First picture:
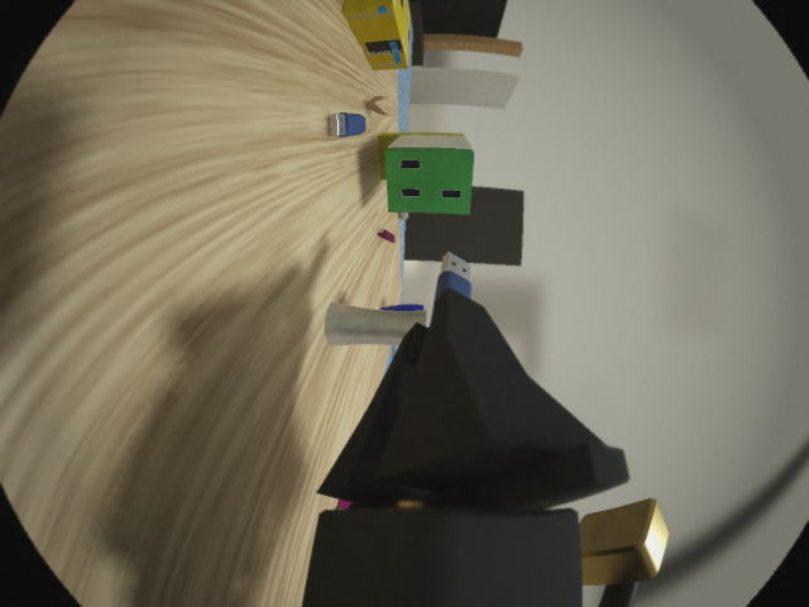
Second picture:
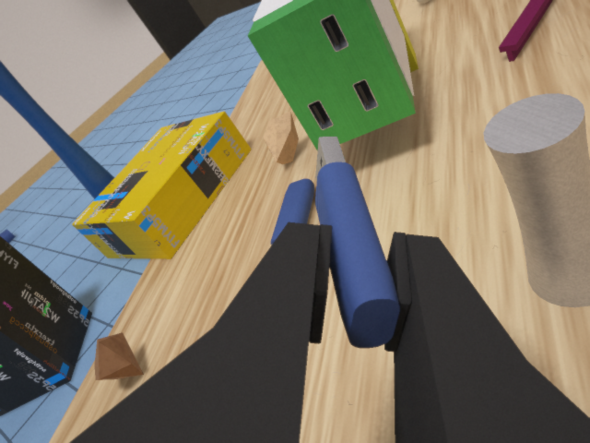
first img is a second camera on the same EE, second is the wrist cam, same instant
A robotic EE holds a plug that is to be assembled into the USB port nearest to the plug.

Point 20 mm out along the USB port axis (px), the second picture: (332, 55)
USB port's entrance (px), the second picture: (334, 33)
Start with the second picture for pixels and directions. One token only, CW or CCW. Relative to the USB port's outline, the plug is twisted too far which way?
CW
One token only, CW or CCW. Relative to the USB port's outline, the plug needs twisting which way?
CCW
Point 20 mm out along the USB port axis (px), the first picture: (452, 204)
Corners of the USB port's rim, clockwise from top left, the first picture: (441, 190), (460, 190), (460, 197), (441, 196)
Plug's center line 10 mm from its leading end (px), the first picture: (455, 277)
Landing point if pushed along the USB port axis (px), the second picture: (338, 31)
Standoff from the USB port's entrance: 83 mm
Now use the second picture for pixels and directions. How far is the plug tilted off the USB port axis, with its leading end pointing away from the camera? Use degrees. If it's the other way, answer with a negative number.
1.3
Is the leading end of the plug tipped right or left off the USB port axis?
Left
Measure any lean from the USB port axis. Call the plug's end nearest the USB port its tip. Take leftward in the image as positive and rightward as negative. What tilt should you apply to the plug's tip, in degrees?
-12.1°
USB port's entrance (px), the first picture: (451, 193)
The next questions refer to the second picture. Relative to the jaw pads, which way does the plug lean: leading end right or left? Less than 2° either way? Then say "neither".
Left
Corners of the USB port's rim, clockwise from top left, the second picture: (320, 21), (333, 14), (348, 45), (335, 51)
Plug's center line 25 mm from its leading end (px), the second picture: (345, 224)
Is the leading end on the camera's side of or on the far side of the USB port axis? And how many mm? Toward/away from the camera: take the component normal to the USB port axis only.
1 mm to the camera's side
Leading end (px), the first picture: (456, 260)
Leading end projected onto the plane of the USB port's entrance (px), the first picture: (451, 196)
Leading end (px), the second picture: (325, 157)
